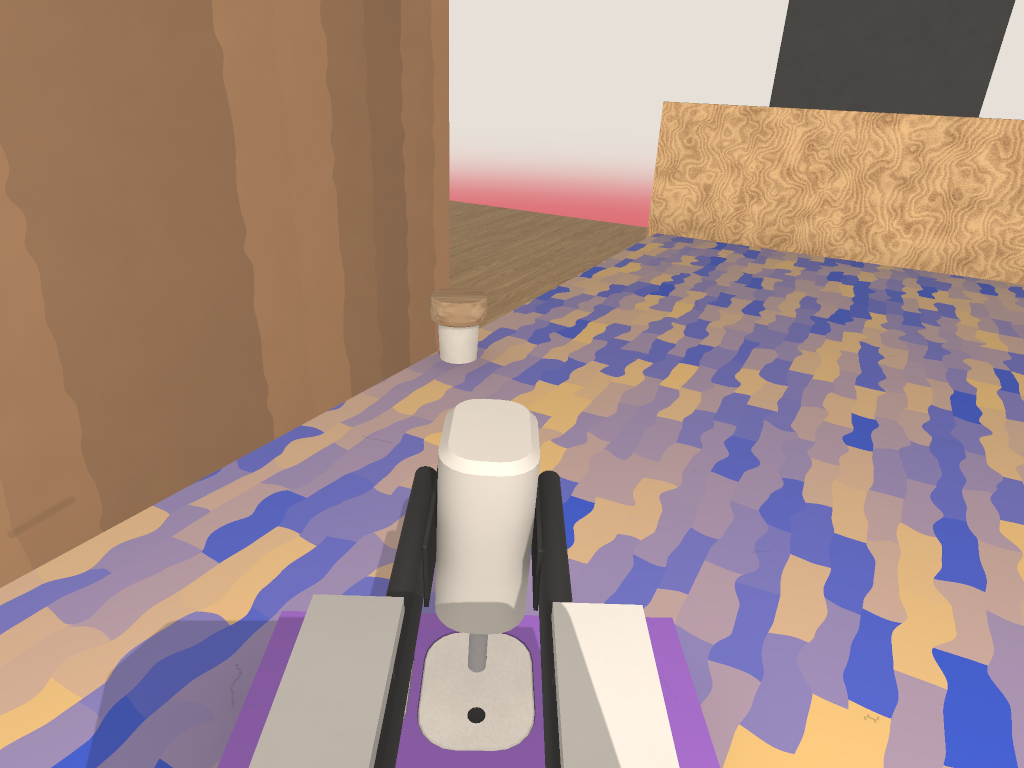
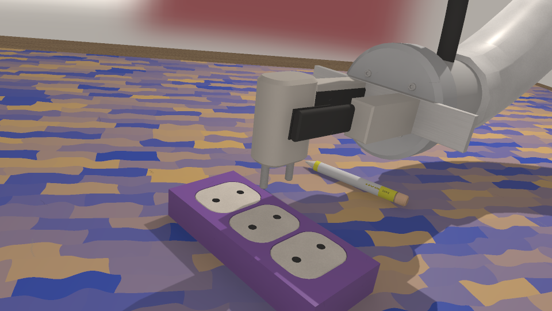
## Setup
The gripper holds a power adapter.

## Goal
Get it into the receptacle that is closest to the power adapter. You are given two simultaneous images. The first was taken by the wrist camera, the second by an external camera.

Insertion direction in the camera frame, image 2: [-0.12, 0.91, 0.39]
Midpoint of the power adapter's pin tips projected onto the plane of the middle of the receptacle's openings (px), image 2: [271, 219]
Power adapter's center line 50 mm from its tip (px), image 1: [488, 469]
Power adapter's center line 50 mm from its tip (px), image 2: [286, 96]
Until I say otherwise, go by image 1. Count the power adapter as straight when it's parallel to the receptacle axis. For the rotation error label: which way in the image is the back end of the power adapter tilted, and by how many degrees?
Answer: Right, 2°
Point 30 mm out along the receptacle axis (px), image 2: [271, 175]
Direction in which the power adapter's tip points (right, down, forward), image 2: [-0.10, 0.92, 0.38]
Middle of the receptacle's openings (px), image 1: [477, 684]
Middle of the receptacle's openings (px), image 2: [265, 221]
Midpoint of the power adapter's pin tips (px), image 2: [276, 183]
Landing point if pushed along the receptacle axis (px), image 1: [477, 700]
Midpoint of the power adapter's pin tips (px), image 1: [478, 636]
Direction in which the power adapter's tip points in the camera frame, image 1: [-0.07, 0.91, 0.42]
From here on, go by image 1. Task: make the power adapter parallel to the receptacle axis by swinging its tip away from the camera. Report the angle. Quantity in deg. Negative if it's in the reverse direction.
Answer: 0
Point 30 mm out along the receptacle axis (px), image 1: [479, 601]
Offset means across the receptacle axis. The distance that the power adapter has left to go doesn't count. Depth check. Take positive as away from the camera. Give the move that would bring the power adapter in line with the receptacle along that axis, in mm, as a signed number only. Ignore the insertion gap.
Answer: +5.0
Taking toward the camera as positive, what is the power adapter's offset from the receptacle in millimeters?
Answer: 5.0 mm
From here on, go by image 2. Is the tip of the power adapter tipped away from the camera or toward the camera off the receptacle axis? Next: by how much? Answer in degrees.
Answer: Toward, 1°
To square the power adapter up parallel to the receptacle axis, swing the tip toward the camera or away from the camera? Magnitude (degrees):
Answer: Away, 1°
